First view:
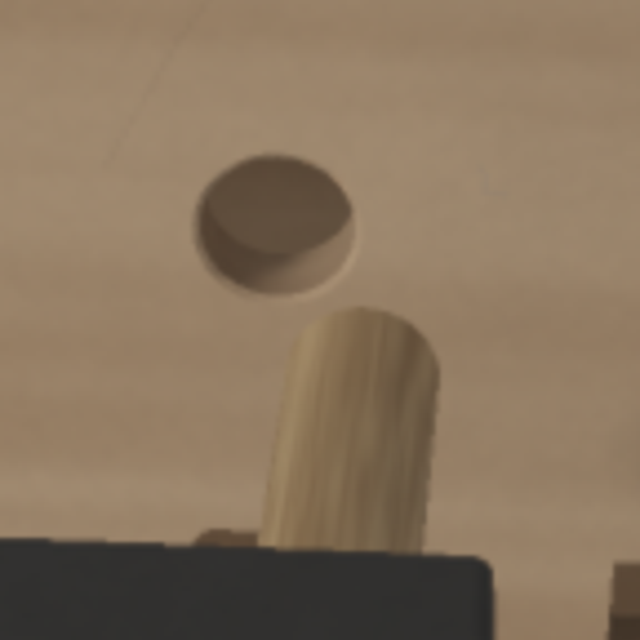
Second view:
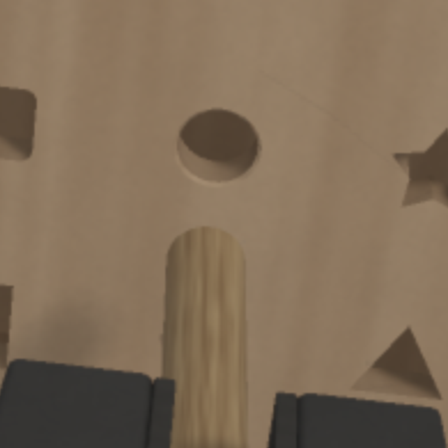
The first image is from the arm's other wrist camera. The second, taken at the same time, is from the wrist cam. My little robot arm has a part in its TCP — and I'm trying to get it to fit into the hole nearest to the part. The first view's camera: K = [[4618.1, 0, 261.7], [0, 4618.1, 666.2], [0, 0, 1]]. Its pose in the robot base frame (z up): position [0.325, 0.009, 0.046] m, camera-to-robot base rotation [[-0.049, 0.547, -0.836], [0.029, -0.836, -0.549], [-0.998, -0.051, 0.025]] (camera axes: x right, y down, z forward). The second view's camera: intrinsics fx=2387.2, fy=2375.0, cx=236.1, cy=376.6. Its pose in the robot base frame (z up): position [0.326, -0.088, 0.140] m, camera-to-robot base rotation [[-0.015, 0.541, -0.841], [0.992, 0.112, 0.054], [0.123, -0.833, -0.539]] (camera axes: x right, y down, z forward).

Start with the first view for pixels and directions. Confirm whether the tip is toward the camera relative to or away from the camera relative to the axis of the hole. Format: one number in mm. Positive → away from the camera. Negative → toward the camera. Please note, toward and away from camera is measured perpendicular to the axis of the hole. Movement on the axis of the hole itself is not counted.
0

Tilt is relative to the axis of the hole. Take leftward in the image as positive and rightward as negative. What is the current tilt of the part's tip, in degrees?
-1.9°

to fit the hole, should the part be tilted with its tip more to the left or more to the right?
left

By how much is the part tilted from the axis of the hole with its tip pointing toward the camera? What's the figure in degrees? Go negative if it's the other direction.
-0.9

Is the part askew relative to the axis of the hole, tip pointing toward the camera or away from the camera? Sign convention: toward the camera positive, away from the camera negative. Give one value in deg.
-0.9
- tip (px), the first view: x=362, y=376
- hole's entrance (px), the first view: x=277, y=230
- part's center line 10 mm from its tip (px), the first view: x=346, y=502
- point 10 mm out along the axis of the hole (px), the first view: x=265, y=347
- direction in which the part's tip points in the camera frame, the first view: [0.08, -0.53, 0.84]
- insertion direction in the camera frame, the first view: [0.05, -0.55, 0.84]
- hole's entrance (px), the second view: x=217, y=148
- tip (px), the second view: x=205, y=261
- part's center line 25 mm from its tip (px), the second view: x=203, y=434
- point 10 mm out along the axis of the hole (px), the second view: x=214, y=207
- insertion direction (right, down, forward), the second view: [0.02, -0.54, 0.84]
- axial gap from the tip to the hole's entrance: 12 mm
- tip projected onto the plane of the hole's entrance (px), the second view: x=209, y=190
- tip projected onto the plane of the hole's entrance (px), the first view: x=371, y=238
